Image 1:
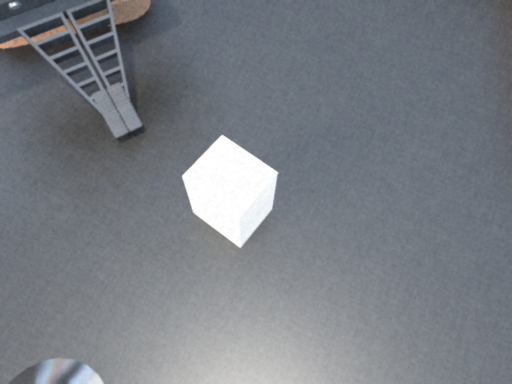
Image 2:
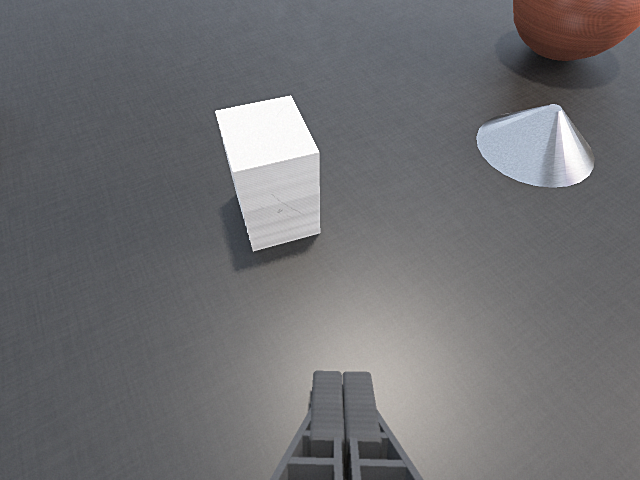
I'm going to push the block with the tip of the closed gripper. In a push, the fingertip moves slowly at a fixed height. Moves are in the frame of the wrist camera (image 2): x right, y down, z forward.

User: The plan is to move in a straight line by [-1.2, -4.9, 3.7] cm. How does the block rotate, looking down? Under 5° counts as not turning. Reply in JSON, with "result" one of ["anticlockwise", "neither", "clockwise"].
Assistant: {"result": "anticlockwise"}

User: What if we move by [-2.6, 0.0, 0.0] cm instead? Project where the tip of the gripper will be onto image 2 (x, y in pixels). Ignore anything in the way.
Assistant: [242, 388]

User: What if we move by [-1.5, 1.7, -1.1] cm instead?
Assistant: [281, 476]

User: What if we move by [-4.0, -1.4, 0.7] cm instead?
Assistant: [199, 330]
